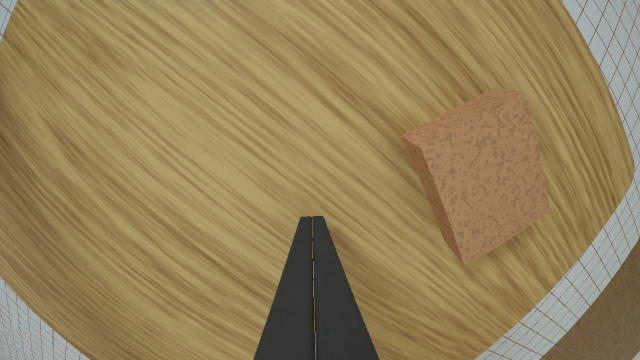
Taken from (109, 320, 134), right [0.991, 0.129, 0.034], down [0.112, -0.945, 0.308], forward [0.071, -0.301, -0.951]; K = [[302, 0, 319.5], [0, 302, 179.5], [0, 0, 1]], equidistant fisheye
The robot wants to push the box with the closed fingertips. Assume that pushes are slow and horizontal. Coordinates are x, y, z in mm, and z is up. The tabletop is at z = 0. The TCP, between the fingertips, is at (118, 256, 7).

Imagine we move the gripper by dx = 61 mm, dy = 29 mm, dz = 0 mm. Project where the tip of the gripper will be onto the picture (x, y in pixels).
(445, 183)

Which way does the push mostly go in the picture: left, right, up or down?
right

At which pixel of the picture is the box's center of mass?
(483, 175)

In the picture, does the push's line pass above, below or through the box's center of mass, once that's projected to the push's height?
Through it

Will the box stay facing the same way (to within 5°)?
Yes.
